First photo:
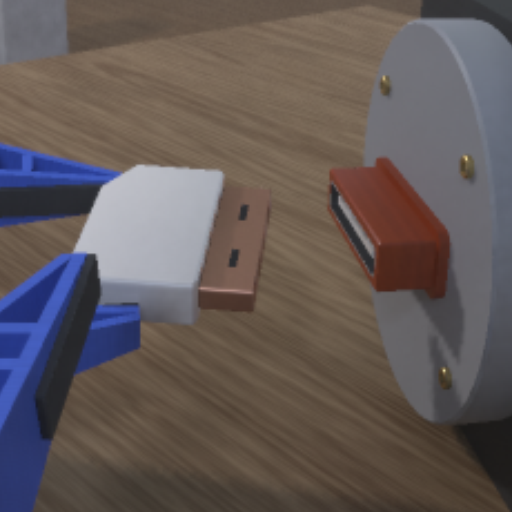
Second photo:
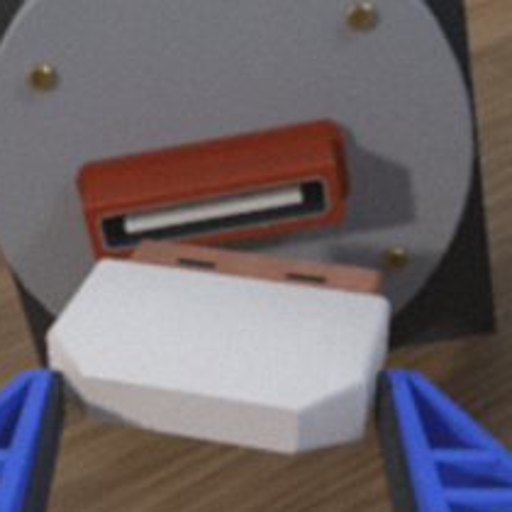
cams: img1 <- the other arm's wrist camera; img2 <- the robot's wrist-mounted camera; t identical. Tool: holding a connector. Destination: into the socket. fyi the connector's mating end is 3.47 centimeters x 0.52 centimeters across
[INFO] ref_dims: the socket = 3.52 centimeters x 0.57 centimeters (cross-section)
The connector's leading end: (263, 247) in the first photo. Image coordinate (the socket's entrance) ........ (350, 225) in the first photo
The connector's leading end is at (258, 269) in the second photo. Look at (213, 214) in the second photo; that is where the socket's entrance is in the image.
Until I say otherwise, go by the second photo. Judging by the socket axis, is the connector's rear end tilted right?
No
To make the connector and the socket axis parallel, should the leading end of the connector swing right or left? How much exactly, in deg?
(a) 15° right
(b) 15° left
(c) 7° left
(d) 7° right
b
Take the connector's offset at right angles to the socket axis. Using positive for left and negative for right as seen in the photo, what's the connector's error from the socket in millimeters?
-6.5 mm
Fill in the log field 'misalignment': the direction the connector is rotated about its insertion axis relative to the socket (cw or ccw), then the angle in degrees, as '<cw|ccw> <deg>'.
cw 11
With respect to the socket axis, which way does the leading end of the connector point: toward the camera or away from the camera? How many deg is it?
Toward, 2°
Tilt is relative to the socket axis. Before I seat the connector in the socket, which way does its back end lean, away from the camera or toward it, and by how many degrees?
Away from the camera, by 2 degrees.
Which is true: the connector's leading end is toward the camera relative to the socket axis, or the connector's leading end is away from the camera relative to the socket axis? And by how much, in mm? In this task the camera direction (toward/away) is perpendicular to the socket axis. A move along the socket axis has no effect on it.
Toward, 0.5 mm
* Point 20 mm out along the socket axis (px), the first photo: (253, 230)
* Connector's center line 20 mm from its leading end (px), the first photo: (160, 239)
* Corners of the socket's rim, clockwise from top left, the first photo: (331, 181), (375, 249), (373, 277), (330, 205)
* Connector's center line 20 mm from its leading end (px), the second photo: (220, 347)
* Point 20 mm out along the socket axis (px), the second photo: (212, 276)
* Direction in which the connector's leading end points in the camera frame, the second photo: [0.27, -0.49, 0.83]
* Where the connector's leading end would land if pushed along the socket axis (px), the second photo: (254, 210)
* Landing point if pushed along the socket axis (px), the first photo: (358, 241)
